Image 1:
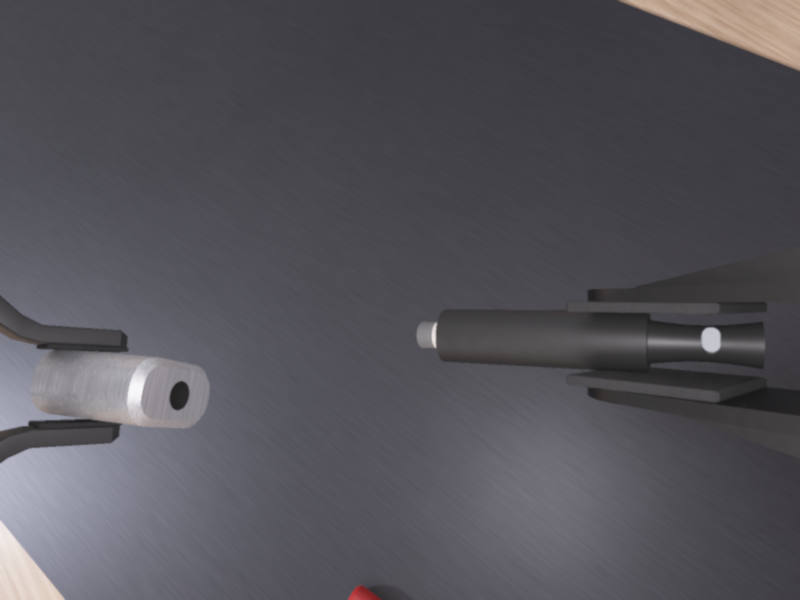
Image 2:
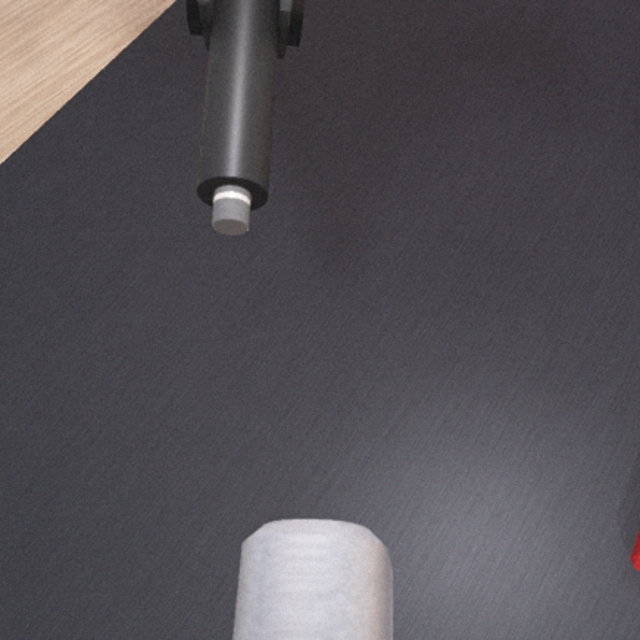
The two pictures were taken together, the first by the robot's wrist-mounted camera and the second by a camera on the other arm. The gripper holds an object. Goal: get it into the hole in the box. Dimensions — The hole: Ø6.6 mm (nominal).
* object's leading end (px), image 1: (422, 334)
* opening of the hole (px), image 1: (179, 395)
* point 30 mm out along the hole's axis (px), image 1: (298, 408)
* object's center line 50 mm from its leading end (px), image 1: (673, 342)
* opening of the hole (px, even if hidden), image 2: (325, 547)
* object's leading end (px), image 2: (230, 227)
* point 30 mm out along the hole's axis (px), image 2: (337, 313)
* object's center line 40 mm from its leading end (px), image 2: (246, 18)
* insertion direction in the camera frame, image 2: [-0.04, 0.89, -0.45]
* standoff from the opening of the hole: 52.0 mm
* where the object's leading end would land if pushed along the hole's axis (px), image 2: (186, 564)
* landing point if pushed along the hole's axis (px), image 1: (222, 322)
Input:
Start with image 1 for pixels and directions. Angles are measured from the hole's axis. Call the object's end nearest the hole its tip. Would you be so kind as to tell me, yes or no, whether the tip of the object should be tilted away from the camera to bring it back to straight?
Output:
No
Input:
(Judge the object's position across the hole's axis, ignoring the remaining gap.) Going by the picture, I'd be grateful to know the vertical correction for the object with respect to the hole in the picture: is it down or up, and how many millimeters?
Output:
Down, 17.9 mm
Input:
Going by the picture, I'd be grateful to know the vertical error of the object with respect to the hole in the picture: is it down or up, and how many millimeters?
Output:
Up, 17.9 mm
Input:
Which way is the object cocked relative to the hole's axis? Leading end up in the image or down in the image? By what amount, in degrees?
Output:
down, 0.8 degrees
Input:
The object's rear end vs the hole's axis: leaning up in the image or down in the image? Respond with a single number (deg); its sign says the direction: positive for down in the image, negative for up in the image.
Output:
-0.8
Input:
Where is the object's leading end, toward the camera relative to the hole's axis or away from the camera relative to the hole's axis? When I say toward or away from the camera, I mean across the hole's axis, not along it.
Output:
away
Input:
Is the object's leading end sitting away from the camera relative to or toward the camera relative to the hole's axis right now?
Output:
away
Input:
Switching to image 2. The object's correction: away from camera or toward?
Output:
Toward the camera.
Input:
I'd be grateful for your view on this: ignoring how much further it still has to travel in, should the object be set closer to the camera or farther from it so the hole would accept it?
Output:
closer
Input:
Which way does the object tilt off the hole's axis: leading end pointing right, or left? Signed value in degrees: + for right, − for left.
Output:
2.0
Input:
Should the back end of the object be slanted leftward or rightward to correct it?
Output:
It should be slanted rightward.
